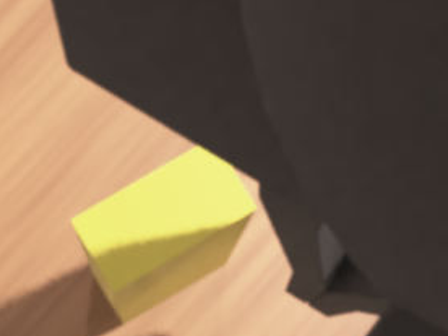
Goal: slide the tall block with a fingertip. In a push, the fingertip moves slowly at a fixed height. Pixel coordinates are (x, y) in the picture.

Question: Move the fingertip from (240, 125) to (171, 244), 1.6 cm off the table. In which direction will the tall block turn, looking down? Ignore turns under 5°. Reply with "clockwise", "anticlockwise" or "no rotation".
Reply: no rotation
